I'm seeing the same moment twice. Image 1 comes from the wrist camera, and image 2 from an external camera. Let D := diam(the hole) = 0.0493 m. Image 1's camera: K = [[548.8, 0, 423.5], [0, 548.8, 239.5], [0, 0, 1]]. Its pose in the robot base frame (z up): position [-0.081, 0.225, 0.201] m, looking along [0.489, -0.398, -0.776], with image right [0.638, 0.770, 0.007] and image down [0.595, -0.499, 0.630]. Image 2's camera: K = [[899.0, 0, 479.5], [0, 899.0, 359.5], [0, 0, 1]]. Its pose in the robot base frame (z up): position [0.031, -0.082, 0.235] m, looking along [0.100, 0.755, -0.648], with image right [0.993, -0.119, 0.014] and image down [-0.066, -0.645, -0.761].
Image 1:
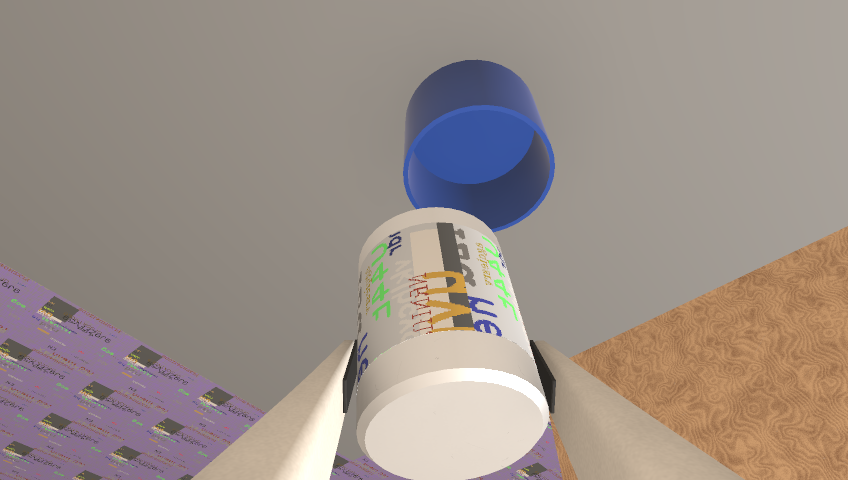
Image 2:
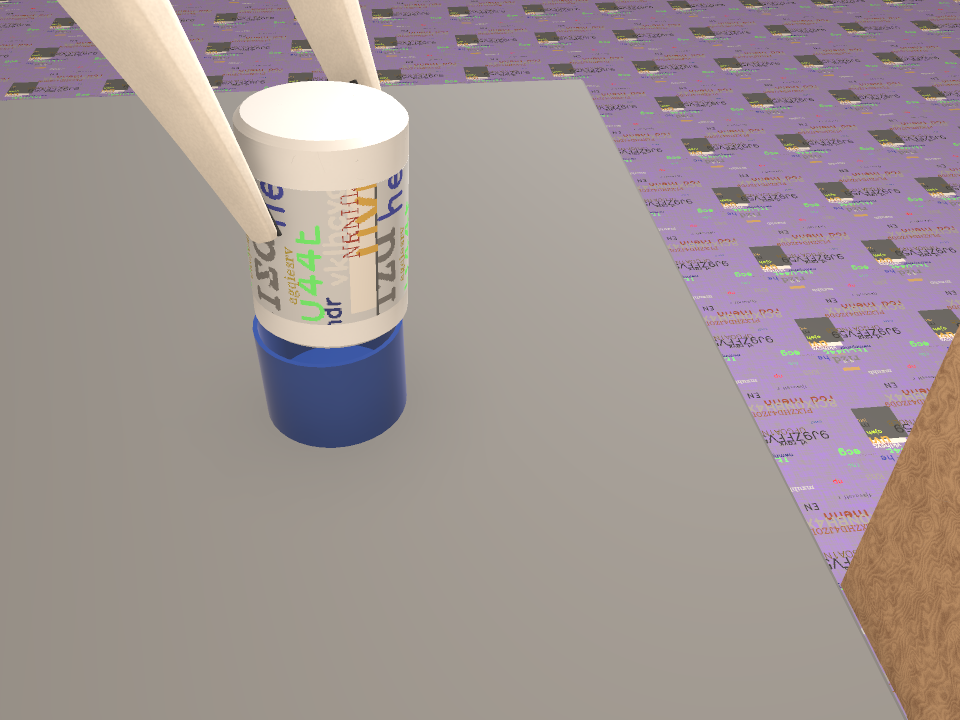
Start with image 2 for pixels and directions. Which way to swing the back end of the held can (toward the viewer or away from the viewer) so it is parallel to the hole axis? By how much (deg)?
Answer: 3° toward
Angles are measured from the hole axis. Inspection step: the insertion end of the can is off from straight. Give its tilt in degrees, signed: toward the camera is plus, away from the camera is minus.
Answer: 3°
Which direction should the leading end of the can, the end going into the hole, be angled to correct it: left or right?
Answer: right
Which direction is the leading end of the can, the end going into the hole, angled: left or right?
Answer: left
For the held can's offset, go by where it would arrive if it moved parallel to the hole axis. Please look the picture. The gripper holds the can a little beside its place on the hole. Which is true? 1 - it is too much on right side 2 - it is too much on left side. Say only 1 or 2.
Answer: 1
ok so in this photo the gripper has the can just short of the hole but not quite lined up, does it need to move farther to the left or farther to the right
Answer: farther to the left
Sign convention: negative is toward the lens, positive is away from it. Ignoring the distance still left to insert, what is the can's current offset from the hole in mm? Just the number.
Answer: -25.6
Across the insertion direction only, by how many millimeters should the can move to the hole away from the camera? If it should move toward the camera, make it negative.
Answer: +25.6 mm
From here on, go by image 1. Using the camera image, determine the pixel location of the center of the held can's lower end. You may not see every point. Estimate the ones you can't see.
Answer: (429, 261)
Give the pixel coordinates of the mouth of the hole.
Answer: (478, 175)
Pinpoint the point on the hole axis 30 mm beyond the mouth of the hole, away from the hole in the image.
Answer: (486, 228)
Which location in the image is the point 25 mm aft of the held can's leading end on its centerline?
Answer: (437, 316)
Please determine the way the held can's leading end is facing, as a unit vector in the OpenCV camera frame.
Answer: [-0.08, -0.62, 0.78]
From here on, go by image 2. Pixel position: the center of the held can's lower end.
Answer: (332, 307)
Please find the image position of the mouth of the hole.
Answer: (328, 318)
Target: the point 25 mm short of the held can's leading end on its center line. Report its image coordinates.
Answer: (328, 238)
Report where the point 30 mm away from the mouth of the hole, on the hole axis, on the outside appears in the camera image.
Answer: (319, 247)
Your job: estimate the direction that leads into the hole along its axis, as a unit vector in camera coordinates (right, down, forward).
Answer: [-0.01, 0.76, 0.65]
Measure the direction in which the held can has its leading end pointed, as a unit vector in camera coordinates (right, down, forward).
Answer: [-0.05, 0.80, 0.59]
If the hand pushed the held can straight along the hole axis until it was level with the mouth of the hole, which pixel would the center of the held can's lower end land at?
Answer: (338, 364)
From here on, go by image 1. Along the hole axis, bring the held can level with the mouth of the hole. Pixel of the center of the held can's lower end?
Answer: (428, 219)
